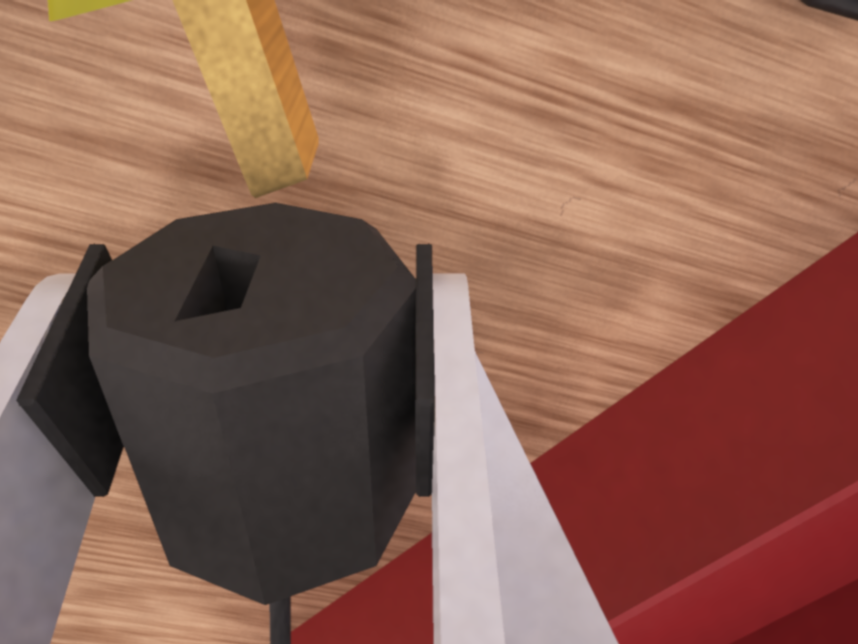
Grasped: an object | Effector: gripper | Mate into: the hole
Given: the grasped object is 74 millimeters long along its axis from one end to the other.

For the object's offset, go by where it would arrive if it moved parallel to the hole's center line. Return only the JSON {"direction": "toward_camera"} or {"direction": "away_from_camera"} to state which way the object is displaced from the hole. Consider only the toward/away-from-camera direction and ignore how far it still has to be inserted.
{"direction": "away_from_camera"}
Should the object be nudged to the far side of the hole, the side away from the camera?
No
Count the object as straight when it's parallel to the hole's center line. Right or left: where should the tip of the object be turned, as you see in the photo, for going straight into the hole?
left
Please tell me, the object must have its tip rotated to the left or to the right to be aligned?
To the left.
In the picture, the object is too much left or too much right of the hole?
Too much right
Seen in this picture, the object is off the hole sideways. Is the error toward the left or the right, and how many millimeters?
Toward the right, 8.8 mm
